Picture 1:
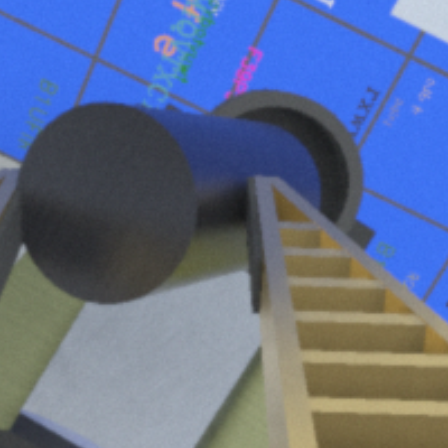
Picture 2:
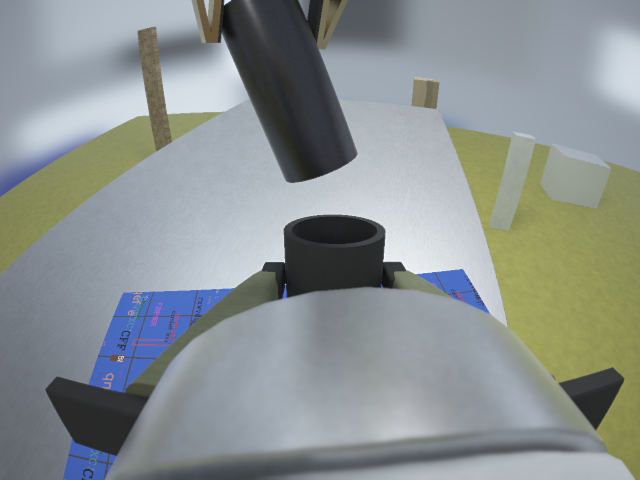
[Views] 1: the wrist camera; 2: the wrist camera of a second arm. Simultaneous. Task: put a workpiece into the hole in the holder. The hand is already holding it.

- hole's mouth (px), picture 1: (273, 183)
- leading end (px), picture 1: (250, 194)
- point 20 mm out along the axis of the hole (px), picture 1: (279, 193)
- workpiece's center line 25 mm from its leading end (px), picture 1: (205, 197)
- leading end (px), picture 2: (320, 165)
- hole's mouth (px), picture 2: (334, 228)
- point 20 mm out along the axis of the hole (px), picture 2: (335, 178)
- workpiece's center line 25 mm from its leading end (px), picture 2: (295, 101)
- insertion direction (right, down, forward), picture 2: [0.00, 0.94, 0.35]
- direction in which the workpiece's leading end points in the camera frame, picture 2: [0.35, 0.83, 0.44]
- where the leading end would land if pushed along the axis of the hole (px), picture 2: (320, 230)
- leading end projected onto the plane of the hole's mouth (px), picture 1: (245, 180)

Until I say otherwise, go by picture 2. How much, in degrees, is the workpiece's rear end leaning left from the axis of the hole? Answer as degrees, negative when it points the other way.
+21

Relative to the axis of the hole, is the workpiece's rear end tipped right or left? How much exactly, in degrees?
left, 21°

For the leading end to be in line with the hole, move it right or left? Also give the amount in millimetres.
right, 5 mm

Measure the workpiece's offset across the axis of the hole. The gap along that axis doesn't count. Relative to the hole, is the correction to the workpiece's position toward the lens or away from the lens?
Away from the lens

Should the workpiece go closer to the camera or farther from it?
Farther

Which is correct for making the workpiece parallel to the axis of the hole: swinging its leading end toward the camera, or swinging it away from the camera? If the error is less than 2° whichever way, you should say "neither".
toward

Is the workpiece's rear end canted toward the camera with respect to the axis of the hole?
yes

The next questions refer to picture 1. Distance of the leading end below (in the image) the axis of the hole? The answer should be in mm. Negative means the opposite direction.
0

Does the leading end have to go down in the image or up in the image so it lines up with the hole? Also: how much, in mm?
0 mm
